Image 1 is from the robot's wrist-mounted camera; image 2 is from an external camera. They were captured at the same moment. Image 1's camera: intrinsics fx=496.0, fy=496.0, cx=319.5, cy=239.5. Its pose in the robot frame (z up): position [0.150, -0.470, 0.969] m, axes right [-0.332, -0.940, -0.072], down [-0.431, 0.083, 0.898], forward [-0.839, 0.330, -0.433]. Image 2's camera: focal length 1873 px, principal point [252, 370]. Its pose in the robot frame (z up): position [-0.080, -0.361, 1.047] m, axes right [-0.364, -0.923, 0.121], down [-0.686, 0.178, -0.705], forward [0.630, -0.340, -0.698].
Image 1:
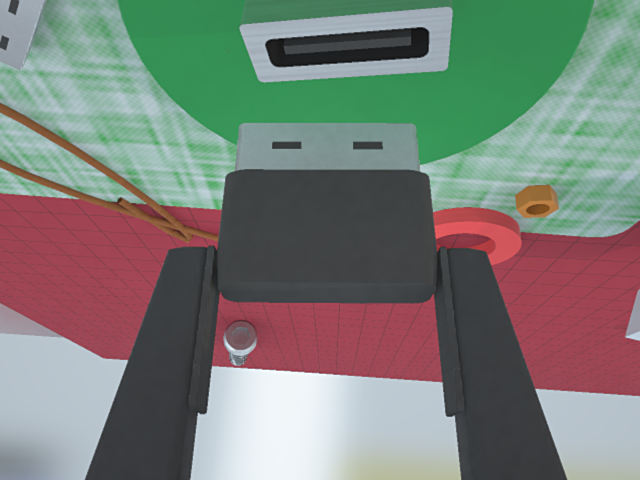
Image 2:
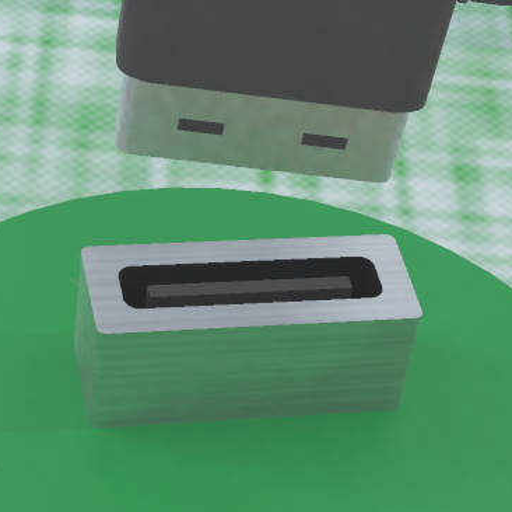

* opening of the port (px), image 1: [346, 48]
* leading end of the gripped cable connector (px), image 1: [327, 134]
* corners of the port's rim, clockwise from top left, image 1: [262, 39], [430, 26], [428, 57], [272, 68]
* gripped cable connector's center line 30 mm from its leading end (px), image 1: [326, 280]
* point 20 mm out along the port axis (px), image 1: [341, 125]
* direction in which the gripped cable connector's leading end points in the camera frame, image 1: [0.01, -0.90, 0.45]
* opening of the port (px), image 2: [251, 281]
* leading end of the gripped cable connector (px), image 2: [253, 150]
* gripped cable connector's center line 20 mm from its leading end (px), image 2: [285, 9]
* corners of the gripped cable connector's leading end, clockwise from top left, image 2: [115, 116], [385, 148], [391, 185], [114, 153]
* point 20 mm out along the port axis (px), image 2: [271, 159]
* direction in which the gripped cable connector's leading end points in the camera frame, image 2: [-0.18, 0.71, 0.68]
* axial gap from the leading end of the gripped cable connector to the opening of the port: 21.7 mm
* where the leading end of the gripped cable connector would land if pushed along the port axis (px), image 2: [232, 285]
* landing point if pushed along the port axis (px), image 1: [334, 51]

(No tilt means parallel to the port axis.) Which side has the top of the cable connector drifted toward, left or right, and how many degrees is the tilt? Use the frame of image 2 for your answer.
Right, 3°

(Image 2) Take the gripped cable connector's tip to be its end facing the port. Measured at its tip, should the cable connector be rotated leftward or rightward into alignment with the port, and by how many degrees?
Rightward, 3°

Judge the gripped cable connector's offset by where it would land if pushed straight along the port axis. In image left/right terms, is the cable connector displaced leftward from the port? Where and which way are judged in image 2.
Yes

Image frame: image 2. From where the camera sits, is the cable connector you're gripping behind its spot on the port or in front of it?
In front

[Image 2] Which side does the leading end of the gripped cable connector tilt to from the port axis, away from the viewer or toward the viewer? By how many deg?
toward, 1°

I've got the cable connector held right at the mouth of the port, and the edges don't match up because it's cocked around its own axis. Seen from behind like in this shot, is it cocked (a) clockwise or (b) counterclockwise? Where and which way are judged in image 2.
a

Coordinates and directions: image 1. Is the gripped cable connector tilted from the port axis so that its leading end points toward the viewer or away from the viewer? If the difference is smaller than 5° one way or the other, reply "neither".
neither
